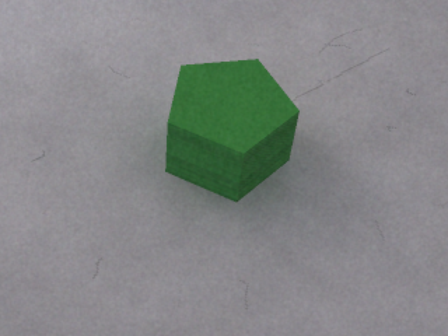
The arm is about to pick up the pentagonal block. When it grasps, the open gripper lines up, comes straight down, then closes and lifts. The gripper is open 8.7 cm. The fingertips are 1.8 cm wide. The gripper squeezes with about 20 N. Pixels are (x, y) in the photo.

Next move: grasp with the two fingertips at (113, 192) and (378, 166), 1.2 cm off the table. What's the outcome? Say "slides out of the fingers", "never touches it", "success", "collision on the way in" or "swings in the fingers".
slides out of the fingers
